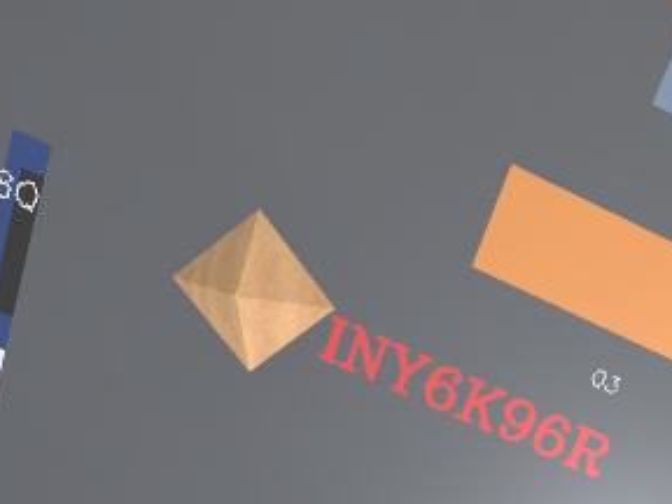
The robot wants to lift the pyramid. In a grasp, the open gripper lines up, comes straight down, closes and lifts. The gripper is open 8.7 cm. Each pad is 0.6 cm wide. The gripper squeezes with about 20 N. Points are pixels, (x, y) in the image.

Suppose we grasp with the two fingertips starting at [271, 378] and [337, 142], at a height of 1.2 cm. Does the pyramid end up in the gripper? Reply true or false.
false
